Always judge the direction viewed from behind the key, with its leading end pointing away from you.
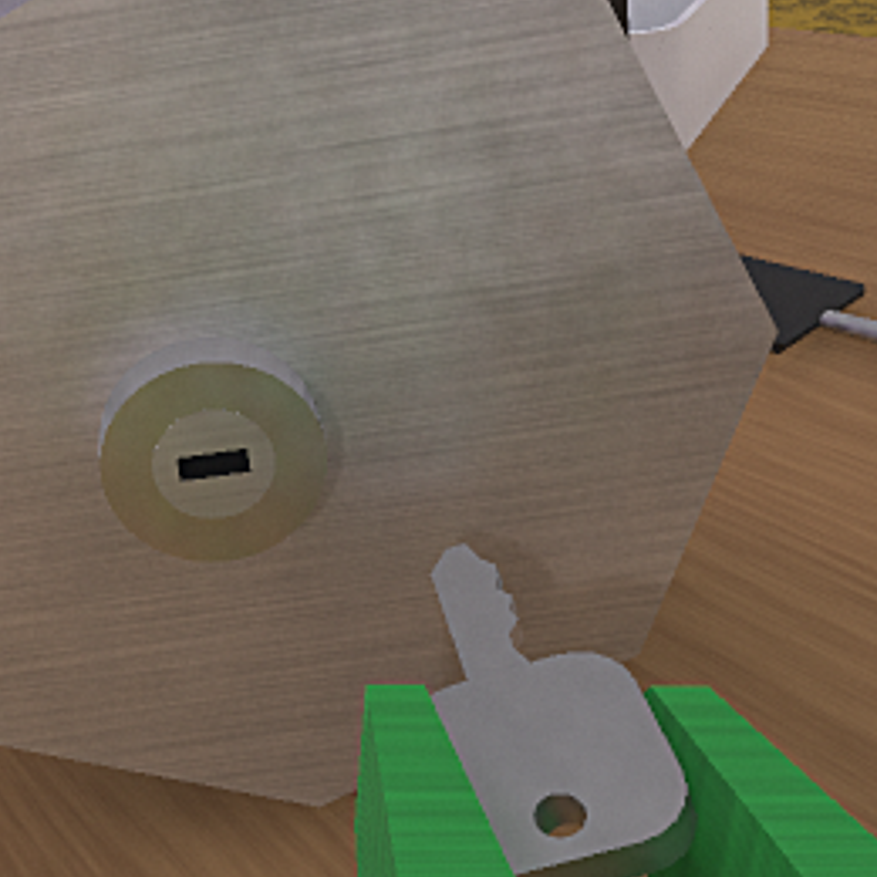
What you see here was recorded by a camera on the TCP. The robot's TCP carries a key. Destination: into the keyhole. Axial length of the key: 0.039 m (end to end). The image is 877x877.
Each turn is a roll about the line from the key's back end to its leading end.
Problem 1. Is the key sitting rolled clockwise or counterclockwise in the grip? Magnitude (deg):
Counterclockwise, 22°
